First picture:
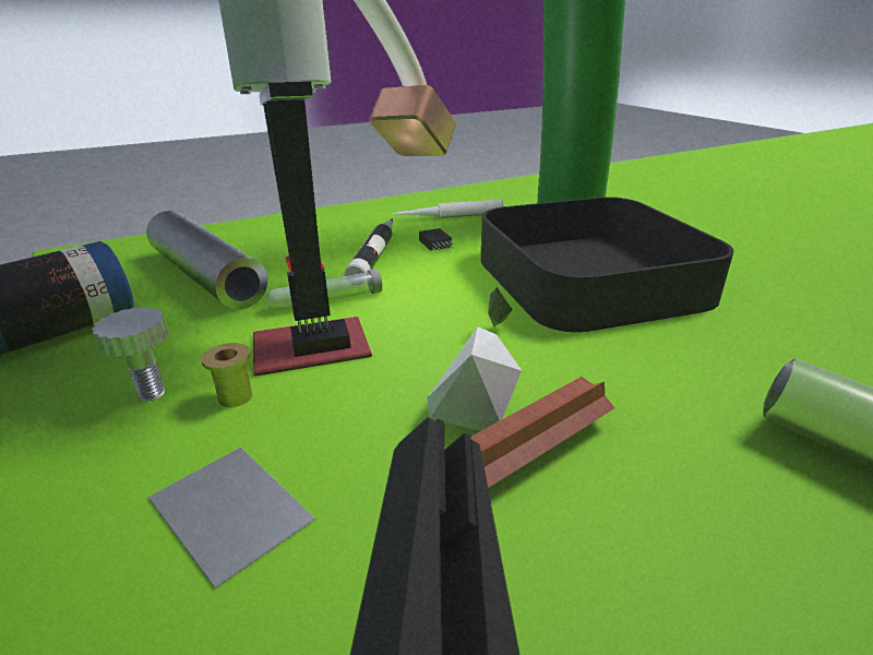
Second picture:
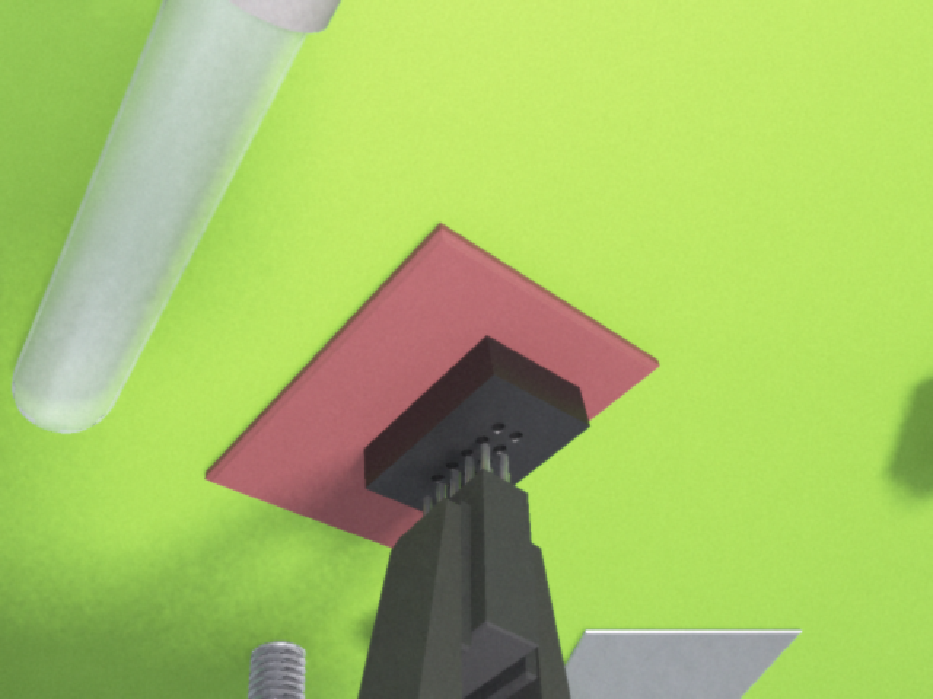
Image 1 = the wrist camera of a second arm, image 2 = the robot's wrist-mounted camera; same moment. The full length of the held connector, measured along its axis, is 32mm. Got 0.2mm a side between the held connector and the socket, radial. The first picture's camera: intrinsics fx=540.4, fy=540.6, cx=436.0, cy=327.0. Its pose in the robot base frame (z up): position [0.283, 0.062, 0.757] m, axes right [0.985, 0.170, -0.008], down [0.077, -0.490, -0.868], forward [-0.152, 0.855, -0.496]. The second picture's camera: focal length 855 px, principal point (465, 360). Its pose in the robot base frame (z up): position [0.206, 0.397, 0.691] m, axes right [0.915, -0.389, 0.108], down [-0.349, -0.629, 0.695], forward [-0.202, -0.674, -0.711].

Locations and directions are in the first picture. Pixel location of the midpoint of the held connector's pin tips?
(313, 328)

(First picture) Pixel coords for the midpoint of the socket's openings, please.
(319, 330)

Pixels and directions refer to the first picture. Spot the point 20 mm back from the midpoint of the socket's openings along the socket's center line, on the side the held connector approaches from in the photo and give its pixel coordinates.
(315, 297)

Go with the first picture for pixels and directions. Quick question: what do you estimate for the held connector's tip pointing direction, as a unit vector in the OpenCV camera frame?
[0.05, 0.93, 0.37]

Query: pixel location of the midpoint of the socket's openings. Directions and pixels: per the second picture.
(476, 458)

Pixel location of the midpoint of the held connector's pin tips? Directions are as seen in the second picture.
(464, 478)

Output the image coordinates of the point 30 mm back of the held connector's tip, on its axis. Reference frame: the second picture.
(464, 658)

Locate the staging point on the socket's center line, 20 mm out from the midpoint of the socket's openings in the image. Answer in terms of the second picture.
(493, 574)

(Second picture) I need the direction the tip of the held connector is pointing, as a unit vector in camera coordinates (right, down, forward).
[0.00, -0.63, 0.78]

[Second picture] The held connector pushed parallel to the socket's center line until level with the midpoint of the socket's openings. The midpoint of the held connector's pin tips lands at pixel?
(463, 468)

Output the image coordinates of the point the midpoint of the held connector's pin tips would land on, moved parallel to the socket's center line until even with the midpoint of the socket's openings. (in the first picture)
(314, 331)

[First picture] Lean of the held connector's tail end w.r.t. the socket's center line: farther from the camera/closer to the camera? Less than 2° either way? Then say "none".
Farther

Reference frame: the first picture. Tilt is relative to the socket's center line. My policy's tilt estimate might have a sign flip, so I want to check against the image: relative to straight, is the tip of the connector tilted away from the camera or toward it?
The tip is tilted toward the camera.

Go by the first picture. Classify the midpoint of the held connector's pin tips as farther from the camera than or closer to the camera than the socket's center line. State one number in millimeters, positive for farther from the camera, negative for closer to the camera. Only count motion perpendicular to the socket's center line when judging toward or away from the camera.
0.0

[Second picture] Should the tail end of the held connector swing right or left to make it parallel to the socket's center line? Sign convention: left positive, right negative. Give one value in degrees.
-6

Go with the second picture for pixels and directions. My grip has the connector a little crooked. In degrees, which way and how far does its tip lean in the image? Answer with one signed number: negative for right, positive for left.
-6°
